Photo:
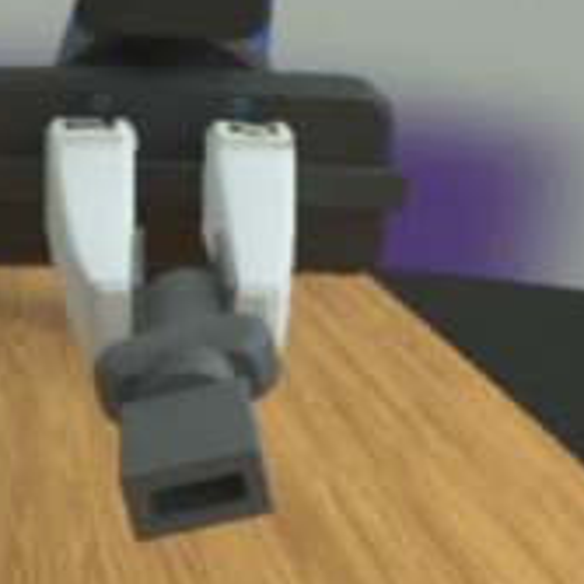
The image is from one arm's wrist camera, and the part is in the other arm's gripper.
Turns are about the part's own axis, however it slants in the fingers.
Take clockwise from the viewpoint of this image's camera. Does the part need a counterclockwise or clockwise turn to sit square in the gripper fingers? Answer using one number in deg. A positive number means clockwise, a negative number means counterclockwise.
16

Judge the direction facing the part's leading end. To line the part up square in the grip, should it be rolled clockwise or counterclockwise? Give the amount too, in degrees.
clockwise, 16°

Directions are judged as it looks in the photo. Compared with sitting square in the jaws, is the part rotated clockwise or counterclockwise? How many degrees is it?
counterclockwise, 16°

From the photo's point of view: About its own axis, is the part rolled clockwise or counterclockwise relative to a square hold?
counterclockwise
